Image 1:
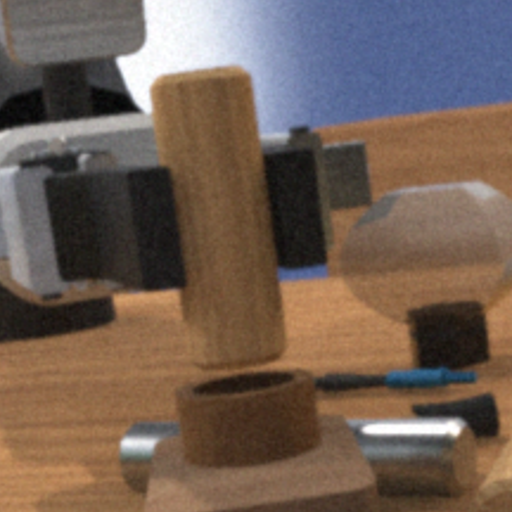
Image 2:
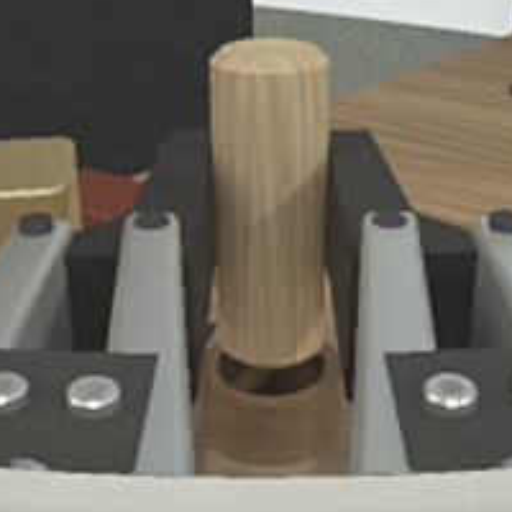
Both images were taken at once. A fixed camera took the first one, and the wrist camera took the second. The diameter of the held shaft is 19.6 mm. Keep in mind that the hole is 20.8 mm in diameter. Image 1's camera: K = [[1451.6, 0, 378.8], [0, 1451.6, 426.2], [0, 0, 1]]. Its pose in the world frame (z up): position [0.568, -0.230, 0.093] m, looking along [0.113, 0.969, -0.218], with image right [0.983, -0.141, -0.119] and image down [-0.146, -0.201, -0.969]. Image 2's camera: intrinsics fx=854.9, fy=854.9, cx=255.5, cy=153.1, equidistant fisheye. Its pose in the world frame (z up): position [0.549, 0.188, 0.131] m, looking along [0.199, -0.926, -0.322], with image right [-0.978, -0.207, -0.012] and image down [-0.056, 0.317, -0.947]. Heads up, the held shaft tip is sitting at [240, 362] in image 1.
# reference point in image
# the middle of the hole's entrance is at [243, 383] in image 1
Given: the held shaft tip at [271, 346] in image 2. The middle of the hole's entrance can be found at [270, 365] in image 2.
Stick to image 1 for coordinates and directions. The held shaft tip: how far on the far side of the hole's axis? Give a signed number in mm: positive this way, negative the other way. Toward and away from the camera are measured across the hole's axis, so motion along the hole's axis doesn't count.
-0.3
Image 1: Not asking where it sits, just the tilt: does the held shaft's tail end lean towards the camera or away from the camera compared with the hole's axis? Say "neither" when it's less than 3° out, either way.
neither
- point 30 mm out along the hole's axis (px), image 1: [221, 231]
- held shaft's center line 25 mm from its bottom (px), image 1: [222, 236]
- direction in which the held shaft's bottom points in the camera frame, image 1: [0.12, 0.97, 0.22]
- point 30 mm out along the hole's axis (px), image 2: [270, 220]
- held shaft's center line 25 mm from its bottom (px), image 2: [270, 224]
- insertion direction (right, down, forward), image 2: [0.01, 0.95, 0.32]
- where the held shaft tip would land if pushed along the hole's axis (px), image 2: [271, 364]
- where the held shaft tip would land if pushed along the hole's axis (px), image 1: [243, 383]
